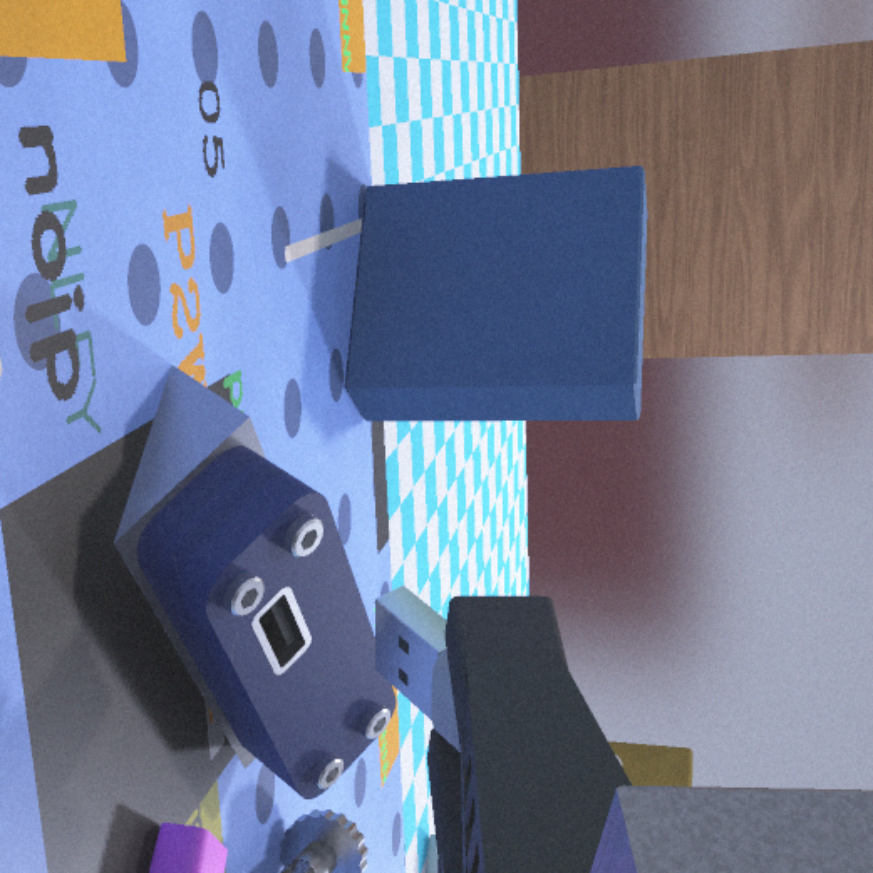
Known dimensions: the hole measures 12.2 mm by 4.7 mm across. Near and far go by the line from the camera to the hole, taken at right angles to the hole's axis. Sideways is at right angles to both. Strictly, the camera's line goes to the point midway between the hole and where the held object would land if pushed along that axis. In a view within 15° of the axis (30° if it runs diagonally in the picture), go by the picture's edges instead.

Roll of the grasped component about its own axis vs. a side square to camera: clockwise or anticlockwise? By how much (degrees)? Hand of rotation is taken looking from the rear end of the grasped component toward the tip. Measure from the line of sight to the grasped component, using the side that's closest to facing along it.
Clockwise, 34°

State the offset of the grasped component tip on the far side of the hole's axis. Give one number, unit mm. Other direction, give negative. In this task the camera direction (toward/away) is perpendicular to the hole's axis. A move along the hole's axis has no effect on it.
2

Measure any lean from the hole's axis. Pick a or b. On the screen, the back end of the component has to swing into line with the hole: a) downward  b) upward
b

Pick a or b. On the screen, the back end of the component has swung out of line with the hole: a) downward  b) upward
a

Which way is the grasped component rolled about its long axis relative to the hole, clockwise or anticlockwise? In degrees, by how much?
Clockwise, 18°

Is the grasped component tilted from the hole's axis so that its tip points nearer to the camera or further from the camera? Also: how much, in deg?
Further, 8°

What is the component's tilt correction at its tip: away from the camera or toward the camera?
The tip needs 8° toward the camera.
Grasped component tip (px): [388, 627]
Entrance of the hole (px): [282, 631]
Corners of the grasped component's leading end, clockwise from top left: [373, 598], [403, 583], [402, 655], [374, 670]
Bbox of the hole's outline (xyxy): [257, 593, 305, 668]
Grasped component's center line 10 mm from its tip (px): [442, 673]
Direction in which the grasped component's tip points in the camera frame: [-0.52, -0.47, 0.71]
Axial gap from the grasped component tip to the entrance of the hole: 11 mm
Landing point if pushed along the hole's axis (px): [326, 584]
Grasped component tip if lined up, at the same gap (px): [343, 677]
